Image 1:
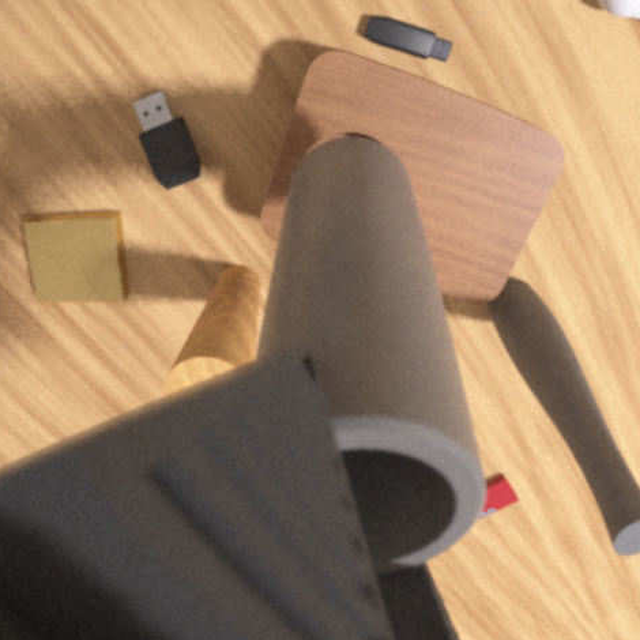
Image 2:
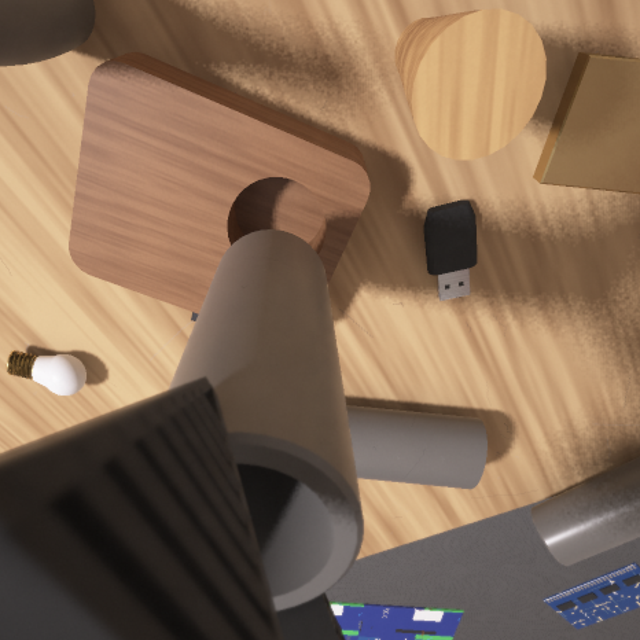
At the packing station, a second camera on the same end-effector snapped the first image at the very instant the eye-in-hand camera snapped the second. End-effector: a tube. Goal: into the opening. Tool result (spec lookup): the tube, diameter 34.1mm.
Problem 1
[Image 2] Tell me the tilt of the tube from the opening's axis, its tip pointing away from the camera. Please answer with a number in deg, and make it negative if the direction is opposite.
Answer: 6.5

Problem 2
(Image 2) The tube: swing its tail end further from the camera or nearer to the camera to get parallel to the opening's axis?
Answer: further

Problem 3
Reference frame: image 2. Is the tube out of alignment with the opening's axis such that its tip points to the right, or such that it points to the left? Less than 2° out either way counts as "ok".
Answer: ok

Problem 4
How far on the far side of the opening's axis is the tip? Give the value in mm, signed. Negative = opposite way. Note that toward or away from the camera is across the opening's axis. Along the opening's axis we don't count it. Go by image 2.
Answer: 5.1

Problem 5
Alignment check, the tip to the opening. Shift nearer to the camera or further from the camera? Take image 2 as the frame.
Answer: nearer

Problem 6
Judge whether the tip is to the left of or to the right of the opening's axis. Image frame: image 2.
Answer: right

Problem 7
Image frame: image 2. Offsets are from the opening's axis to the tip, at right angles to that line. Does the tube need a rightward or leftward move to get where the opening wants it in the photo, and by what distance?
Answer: Leftward, 1.1 mm
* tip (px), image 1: (350,194)
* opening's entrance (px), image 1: (348,180)
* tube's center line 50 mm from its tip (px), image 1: (353,285)
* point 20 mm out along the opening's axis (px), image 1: (350,196)
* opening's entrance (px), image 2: (276,230)
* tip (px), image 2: (270,288)
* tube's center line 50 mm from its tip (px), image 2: (262,359)
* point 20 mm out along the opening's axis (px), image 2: (272,252)
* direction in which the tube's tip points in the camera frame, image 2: [0.04, -0.55, 0.83]
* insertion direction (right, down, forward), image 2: [0.07, -0.64, 0.76]
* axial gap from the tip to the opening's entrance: 35.2 mm
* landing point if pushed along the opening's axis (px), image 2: (277,244)
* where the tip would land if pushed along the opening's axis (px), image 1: (346,166)

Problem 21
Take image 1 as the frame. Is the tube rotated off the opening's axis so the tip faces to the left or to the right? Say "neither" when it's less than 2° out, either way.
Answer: neither

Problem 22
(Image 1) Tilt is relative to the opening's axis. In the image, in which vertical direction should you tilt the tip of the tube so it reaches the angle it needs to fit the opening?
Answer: Down

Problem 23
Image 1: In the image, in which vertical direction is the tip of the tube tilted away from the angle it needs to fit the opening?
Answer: Up
